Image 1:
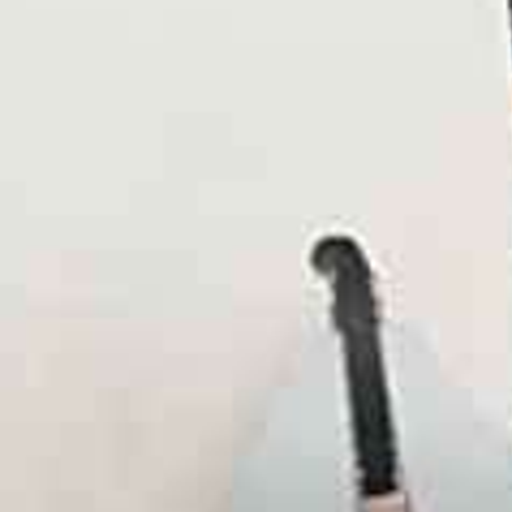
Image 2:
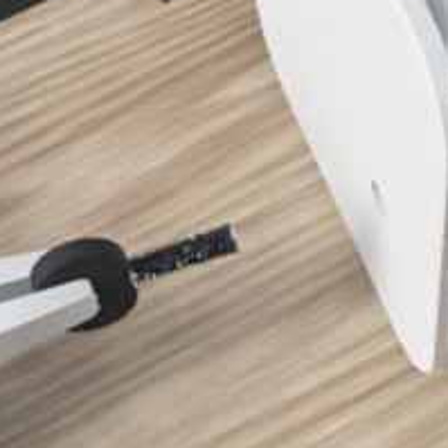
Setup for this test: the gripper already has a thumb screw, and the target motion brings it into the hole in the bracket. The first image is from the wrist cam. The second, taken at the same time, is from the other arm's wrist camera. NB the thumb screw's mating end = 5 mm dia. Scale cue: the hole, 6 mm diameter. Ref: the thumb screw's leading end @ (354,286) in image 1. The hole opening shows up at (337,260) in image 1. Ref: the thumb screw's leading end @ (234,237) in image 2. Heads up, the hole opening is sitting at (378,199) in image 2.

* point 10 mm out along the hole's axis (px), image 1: (341,291)
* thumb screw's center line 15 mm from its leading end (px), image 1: (361,345)
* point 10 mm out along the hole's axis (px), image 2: (316,220)
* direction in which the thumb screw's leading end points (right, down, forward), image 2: [0.93, -0.34, 0.14]
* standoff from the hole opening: 23 mm
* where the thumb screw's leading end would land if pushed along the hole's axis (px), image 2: (381,186)
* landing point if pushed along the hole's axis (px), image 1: (343,215)

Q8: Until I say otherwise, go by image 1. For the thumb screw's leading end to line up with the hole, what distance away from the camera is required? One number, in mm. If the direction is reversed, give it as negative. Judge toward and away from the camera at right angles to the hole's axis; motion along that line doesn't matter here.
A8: 5

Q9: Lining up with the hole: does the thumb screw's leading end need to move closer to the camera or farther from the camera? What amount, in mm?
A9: 5 mm farther

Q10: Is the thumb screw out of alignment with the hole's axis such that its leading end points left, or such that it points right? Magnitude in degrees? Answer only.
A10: 0.5° right
